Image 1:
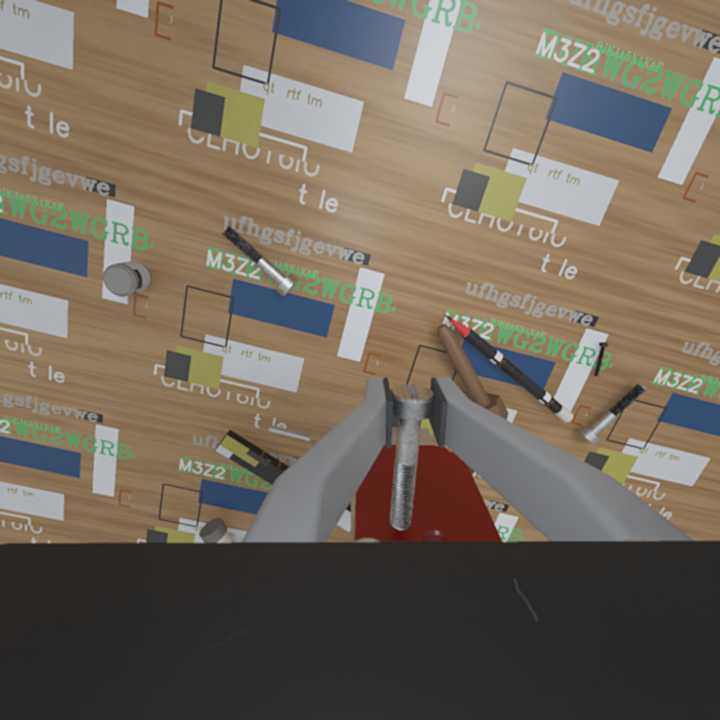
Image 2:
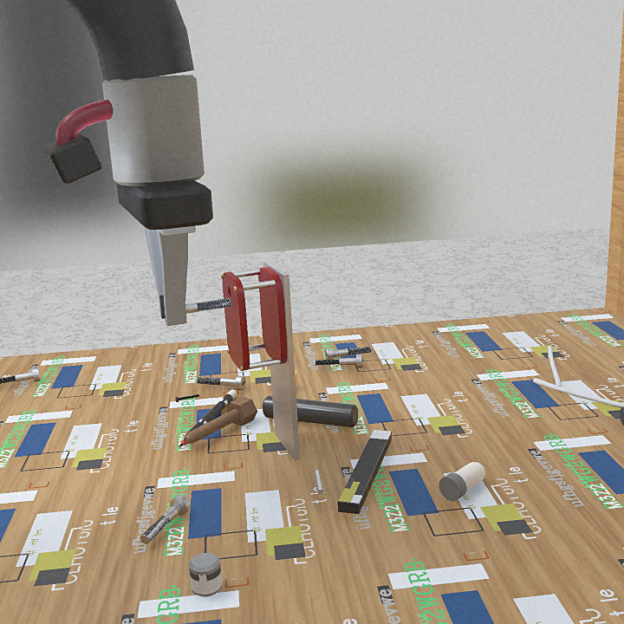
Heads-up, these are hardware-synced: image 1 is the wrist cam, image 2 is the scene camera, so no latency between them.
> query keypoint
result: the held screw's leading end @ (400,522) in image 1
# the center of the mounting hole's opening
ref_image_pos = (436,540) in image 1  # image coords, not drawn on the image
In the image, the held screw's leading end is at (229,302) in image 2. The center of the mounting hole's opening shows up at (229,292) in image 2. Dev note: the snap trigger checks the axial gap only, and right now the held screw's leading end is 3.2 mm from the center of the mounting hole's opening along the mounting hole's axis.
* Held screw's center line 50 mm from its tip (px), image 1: (411,401)
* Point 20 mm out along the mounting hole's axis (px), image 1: (440,495)
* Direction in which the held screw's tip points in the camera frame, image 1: [-0.04, 0.95, 0.32]
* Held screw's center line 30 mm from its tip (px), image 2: (194,307)
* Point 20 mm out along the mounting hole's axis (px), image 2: (206,295)
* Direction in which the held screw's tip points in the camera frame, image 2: [0.95, -0.15, 0.29]
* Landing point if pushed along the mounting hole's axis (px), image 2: (233,301)
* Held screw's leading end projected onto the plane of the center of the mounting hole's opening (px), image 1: (399,529)
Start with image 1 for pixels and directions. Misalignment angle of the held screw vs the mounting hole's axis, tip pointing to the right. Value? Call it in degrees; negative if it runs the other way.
-1.2
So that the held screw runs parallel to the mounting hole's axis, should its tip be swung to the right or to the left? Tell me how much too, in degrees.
Right, 1.2°
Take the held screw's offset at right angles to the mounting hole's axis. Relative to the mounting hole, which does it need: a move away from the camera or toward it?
toward
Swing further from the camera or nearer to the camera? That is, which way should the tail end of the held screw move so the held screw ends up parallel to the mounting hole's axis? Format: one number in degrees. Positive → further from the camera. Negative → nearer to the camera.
-0.7
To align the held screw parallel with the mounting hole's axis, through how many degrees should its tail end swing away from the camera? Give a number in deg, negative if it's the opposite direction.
-0.7
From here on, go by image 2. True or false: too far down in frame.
True
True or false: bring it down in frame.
False
